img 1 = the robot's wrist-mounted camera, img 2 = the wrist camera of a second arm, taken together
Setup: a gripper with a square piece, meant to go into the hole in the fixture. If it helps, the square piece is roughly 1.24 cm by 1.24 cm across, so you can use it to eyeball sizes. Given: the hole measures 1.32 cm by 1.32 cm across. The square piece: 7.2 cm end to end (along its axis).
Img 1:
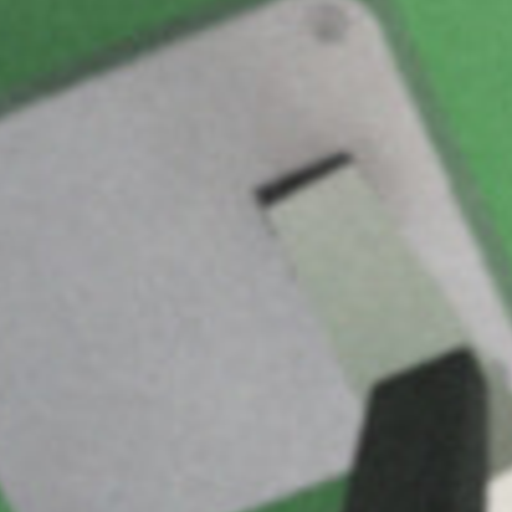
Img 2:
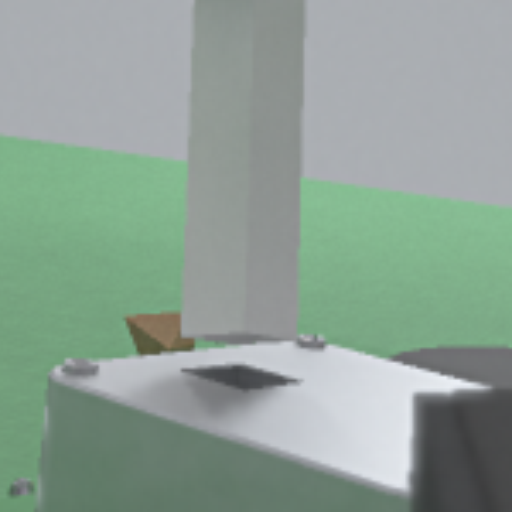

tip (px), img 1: (329, 226)
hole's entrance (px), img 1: (321, 215)
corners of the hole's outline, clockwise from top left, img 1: (253, 189), (347, 151), (389, 241), (296, 278)
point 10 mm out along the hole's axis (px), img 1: (314, 241)
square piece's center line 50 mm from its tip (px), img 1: (440, 416)
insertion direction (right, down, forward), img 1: [0.00, -0.26, 0.97]
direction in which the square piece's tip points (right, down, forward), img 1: [-0.30, -0.30, 0.91]
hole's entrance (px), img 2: (241, 376)
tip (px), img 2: (239, 339)
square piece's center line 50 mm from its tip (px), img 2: (249, 20)
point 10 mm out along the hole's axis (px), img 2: (248, 310)
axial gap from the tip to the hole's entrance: 5.3 mm
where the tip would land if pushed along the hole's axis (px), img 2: (235, 373)
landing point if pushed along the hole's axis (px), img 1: (333, 213)
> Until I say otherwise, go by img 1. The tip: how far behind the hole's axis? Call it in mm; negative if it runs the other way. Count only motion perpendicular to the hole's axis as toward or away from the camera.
-0.8
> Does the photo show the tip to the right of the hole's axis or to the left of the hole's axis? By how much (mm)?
right, 1.4 mm
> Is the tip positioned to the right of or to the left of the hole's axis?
right
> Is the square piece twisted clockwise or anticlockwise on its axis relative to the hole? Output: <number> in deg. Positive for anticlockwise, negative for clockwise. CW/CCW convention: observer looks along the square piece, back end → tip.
+1
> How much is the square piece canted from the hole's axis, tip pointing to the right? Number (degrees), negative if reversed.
-17
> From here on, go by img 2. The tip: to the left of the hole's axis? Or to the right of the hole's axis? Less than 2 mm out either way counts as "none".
none
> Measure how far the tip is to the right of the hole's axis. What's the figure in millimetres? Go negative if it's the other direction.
-1.0
